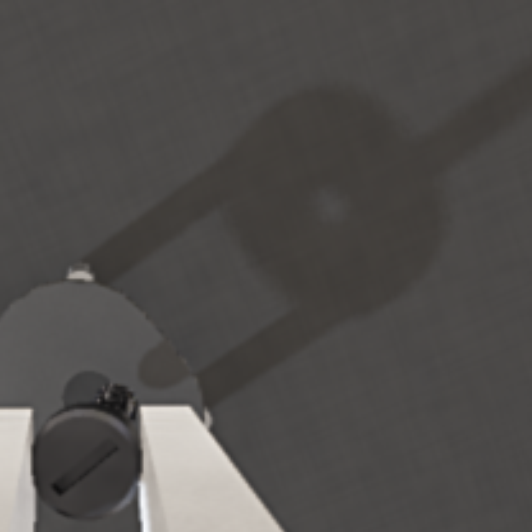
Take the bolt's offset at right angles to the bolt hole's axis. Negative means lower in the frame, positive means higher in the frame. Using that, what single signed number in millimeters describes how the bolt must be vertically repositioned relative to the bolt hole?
+0.7 mm
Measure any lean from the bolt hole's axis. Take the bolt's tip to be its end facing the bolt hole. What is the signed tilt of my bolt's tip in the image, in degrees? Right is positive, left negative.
7°
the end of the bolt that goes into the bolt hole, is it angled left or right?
right
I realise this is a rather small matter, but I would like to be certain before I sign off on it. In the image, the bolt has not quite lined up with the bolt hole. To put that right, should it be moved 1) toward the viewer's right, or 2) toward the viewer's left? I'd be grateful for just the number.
2
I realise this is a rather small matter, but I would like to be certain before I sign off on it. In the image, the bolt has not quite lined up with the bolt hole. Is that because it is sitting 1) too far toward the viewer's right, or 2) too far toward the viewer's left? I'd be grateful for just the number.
1
